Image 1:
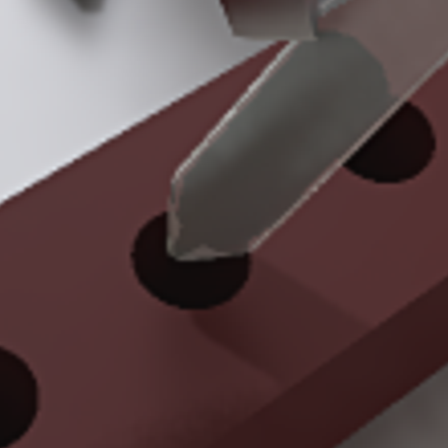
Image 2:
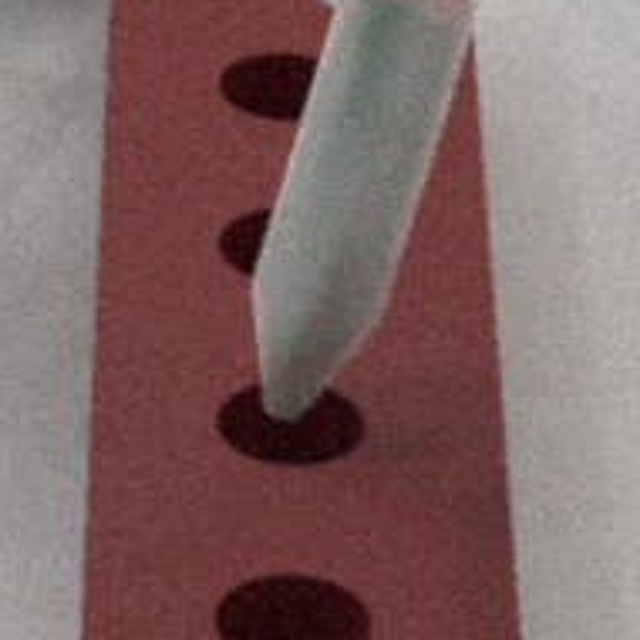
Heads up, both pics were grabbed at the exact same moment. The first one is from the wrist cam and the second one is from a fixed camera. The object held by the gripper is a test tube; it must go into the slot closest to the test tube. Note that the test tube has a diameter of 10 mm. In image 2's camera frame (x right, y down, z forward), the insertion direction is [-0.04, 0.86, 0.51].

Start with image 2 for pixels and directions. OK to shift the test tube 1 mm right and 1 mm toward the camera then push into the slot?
No. That move goes the wrong way. Tilt the test tube's back end 13.1° left and 16.3° toward the camera, pivoting on its tip. Shift the test tube 1 mm right and 1 mm away from the camera. Then guide it straight in.
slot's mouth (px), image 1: [191, 258]
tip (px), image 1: [179, 249]
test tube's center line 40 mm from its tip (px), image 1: [392, 23]
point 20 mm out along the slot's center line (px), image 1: [208, 140]
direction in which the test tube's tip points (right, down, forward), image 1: [-0.57, 0.39, 0.72]
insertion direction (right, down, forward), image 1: [-0.24, 0.44, 0.86]
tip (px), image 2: [281, 413]
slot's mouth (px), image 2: [290, 423]
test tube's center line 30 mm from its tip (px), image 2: [395, 47]
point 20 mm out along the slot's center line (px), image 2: [304, 202]
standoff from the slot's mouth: 2 mm
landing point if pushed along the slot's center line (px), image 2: [280, 430]
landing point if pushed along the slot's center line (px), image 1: [178, 258]
